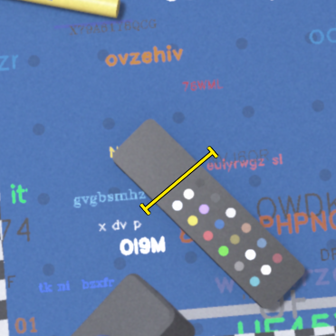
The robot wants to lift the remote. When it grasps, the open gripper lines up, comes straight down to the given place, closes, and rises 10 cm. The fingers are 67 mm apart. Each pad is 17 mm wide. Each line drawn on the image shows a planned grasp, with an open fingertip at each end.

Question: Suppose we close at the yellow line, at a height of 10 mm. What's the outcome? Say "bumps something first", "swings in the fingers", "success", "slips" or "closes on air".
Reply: success
